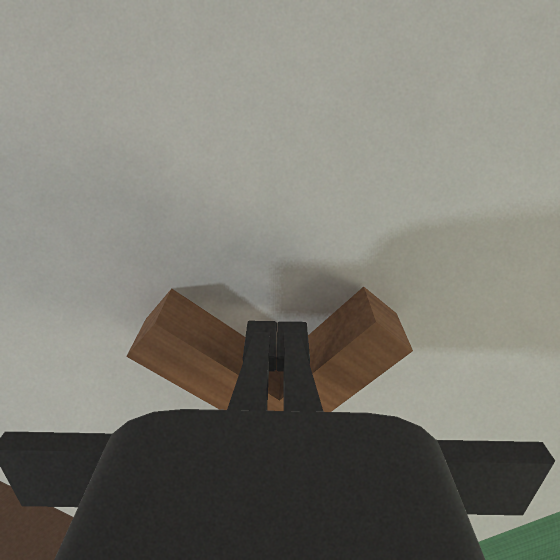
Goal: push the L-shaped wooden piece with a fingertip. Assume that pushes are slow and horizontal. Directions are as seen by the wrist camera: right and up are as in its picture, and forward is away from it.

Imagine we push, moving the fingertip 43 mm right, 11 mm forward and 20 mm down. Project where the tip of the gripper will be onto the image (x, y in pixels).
(381, 372)

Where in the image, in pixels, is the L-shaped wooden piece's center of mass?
(272, 364)

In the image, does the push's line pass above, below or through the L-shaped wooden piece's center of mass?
Above it

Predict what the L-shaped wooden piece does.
It slides, and turns clockwise by about 35° (seen from above).
